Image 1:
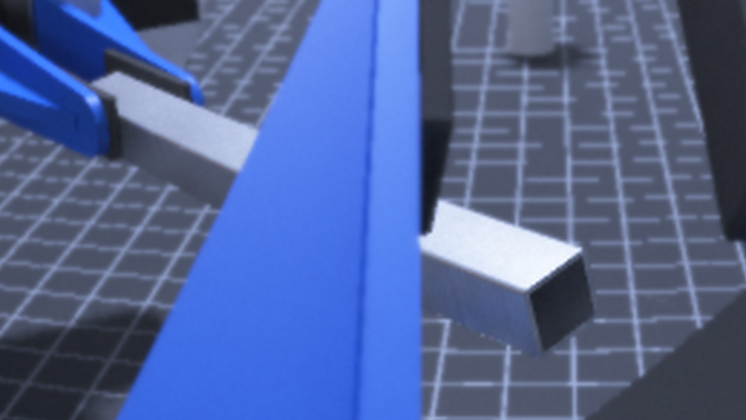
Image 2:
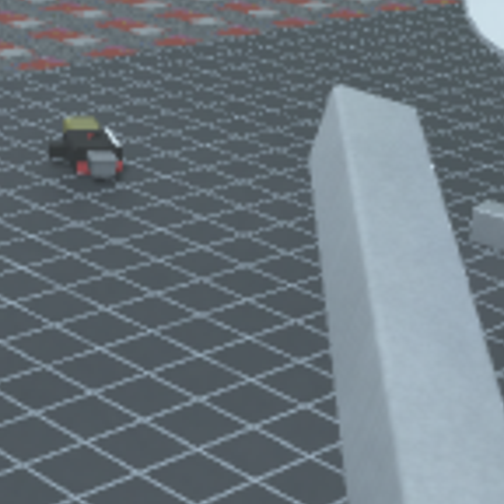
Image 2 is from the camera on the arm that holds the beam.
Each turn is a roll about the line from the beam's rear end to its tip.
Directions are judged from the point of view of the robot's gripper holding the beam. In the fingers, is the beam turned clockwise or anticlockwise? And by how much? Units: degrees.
13° clockwise
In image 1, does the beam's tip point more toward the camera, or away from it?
Toward
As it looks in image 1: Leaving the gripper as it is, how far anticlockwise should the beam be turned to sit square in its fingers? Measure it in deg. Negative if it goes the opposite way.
-13
